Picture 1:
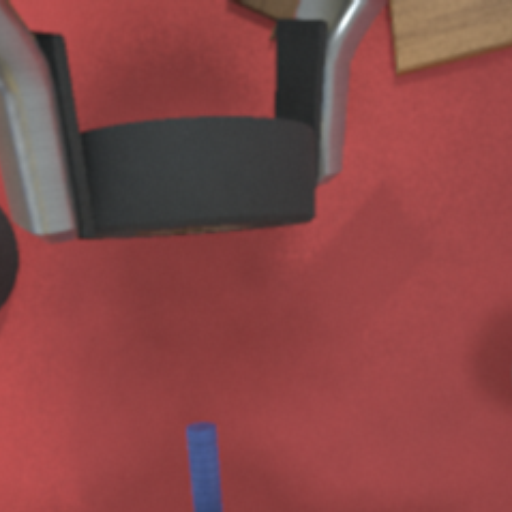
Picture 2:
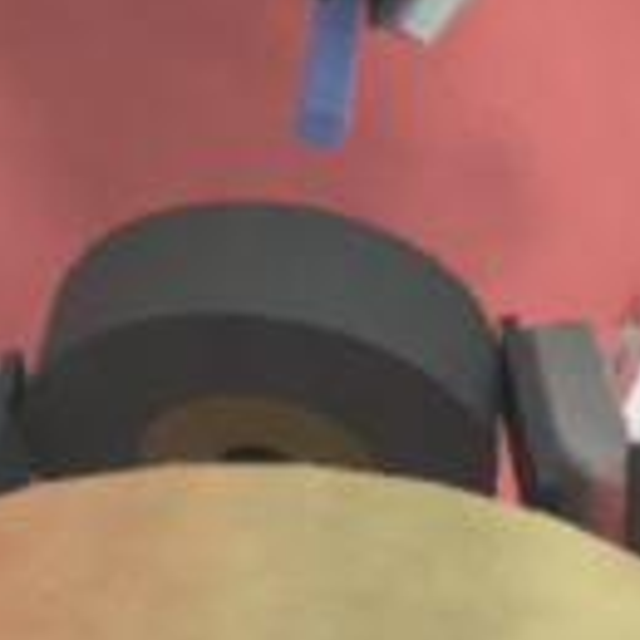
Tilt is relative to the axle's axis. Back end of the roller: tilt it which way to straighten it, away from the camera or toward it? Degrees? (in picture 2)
Toward the camera, 2°
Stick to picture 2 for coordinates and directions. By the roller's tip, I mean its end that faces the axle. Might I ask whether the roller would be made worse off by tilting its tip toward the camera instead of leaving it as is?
Yes
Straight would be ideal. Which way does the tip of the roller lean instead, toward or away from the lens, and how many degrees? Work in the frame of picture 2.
Toward the lens, 2°
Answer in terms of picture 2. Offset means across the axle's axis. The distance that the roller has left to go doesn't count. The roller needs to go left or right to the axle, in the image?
Right
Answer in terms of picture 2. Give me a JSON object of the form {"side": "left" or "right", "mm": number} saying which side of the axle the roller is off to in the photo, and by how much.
{"side": "left", "mm": 1}
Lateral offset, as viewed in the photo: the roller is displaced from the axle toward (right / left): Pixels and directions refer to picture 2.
Left
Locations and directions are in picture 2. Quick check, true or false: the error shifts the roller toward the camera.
True
